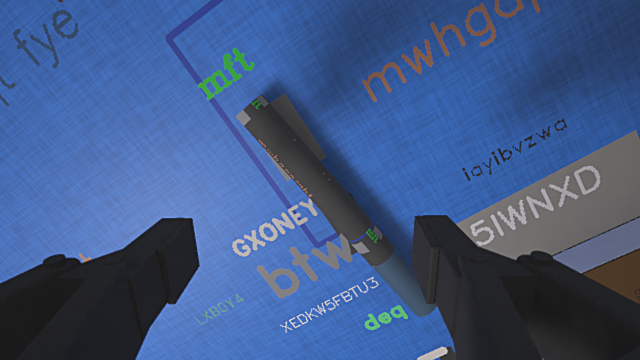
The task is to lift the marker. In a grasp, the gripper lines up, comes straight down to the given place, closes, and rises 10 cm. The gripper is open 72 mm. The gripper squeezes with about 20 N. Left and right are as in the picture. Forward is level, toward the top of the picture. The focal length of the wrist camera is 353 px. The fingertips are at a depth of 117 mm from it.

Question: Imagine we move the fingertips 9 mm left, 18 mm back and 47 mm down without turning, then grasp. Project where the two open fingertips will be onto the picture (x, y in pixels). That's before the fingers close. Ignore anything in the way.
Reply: (218, 227) and (368, 226)

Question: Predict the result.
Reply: The fingers miss it, and close on air.
